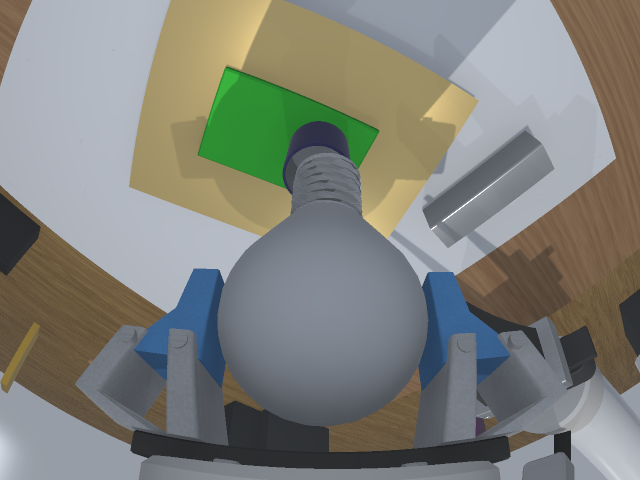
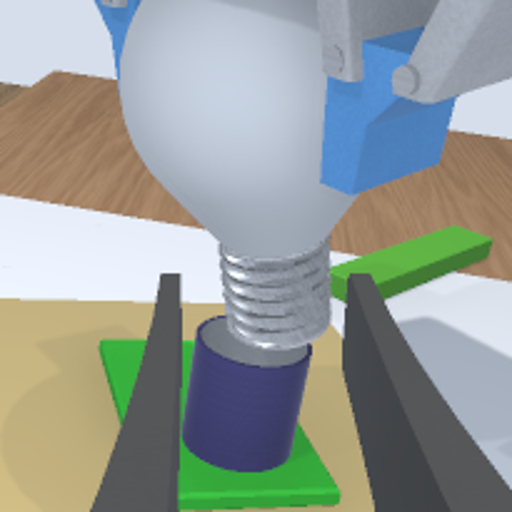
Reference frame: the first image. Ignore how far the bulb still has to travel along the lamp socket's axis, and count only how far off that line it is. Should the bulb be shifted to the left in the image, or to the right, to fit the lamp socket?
It should be shifted to the left.
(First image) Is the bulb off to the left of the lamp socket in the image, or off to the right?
It's off to the right.
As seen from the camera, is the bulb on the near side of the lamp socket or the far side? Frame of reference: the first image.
near
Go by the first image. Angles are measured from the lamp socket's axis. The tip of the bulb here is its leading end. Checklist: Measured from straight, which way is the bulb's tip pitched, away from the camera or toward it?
The tip is pitched 16.2° toward the camera.
